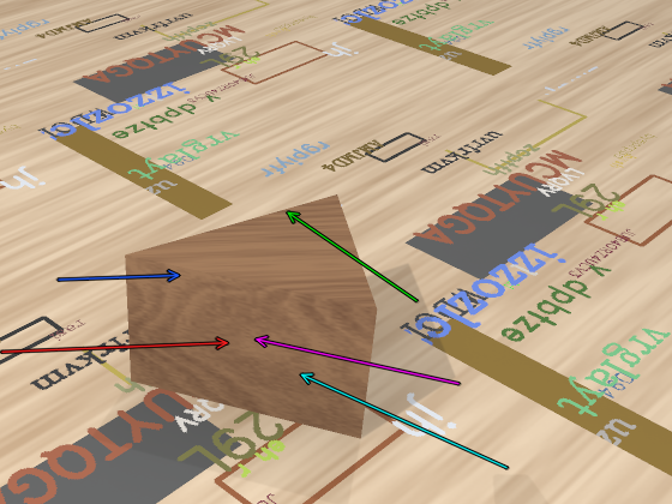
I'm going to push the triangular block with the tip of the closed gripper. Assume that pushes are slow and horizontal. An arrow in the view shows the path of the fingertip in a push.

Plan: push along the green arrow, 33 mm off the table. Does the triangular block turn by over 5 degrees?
Yes.

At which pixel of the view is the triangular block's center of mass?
[275, 315]

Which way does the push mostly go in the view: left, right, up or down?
left

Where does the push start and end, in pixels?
From [416, 300] to [288, 212]
